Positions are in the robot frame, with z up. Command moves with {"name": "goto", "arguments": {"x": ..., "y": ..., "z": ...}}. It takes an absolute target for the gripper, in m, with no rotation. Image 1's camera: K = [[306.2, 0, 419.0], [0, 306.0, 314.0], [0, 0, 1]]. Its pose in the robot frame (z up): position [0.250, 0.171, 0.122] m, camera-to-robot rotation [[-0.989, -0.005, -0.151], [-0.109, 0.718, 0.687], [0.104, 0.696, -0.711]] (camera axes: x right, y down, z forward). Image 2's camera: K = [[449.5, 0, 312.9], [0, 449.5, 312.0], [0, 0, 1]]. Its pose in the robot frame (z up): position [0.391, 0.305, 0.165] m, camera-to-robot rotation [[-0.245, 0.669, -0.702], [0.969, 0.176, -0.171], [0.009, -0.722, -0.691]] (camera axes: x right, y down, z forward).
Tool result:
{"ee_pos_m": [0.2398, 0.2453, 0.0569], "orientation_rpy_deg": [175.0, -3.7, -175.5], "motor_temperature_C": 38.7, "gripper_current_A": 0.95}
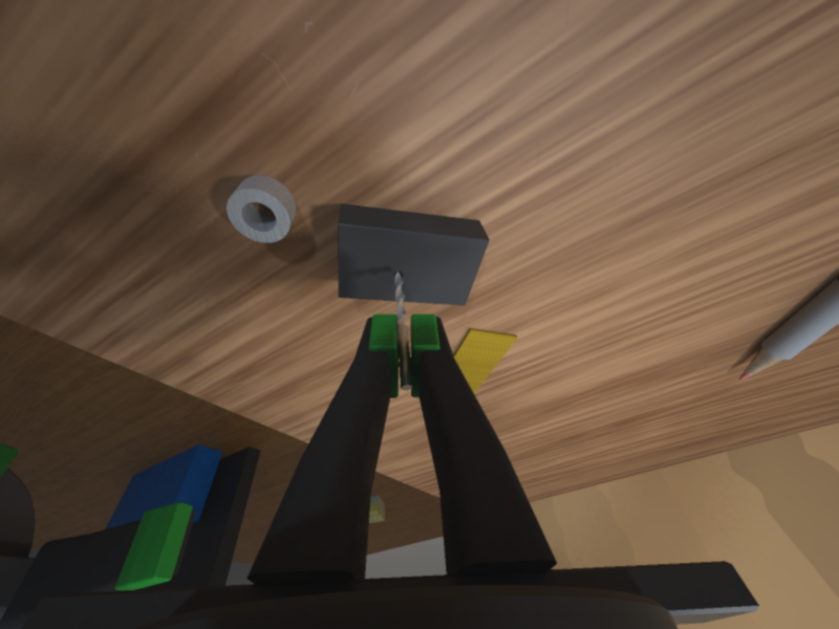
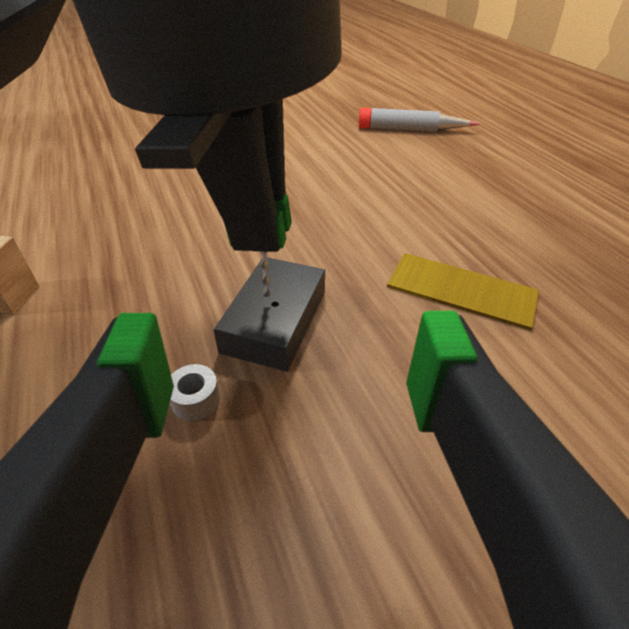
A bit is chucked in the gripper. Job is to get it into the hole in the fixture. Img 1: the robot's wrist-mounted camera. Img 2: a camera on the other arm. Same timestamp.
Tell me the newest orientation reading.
[175.0, -3.7, -175.5]
